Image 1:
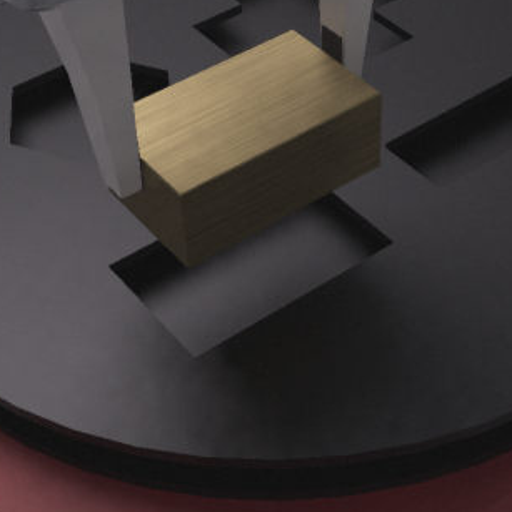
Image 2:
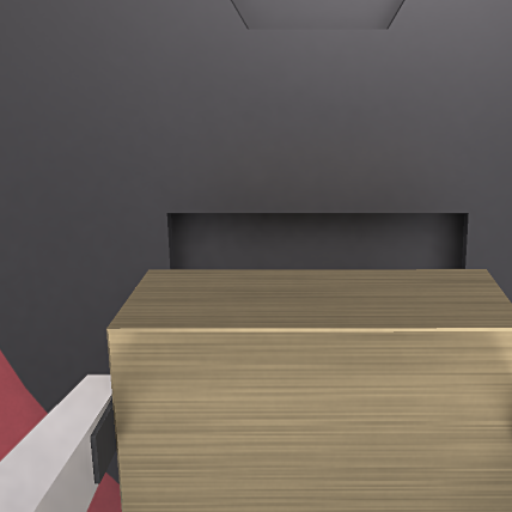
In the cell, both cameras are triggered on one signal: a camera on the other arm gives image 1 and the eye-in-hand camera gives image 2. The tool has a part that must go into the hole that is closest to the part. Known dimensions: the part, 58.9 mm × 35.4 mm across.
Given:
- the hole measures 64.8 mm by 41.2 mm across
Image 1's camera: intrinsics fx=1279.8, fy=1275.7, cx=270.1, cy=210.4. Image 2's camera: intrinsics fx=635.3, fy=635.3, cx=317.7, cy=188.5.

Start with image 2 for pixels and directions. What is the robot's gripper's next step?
It's lined up and straight, so slide it straight in.
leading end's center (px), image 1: [245, 179]
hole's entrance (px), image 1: [251, 254]
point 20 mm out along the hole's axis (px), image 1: [247, 198]
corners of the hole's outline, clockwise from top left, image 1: [107, 265], [300, 165], [394, 242], [194, 357]
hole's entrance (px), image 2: [317, 302]
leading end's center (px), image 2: [317, 360]
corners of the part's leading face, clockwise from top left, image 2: [149, 269], [485, 268], [474, 446], [160, 447]
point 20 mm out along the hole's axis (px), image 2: [317, 344]
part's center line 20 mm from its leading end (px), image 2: [318, 426]
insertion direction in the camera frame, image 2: [0.00, -0.23, 0.97]
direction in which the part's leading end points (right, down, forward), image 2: [0.00, -0.23, 0.97]
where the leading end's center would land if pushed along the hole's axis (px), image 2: [317, 301]
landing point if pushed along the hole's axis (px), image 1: [251, 253]
